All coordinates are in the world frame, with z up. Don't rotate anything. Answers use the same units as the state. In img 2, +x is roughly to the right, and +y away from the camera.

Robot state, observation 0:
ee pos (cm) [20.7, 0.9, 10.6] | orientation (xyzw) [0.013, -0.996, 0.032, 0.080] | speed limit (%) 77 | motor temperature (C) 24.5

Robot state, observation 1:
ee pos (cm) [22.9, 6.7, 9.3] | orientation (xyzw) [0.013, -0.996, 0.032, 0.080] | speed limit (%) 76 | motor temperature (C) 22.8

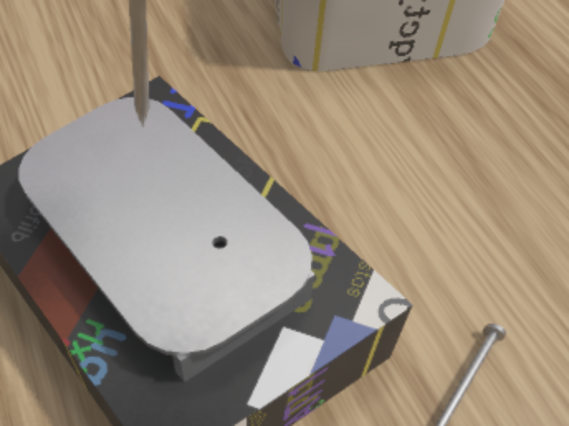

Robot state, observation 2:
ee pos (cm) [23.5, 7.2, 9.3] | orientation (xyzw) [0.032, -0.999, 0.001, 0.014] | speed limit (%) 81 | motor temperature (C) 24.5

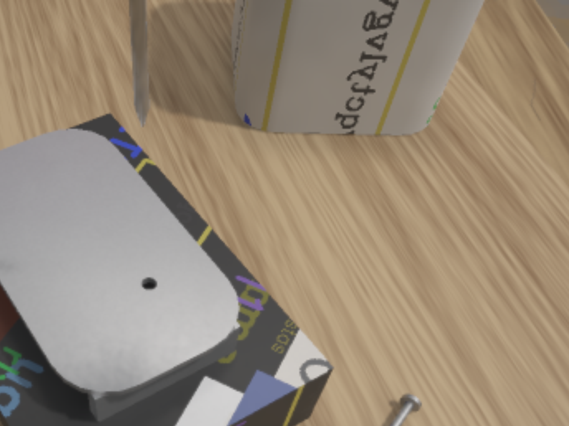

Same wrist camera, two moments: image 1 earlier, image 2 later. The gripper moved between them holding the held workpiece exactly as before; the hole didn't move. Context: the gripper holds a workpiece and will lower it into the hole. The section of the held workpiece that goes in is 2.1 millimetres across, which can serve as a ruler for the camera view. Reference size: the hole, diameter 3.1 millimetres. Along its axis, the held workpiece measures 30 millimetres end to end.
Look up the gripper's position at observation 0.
[20.7, 0.9, 10.6]
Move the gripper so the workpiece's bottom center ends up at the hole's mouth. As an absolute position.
[23.6, 7.2, 5.8]
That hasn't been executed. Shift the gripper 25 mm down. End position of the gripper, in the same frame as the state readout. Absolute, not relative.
[23.5, 7.2, 6.8]
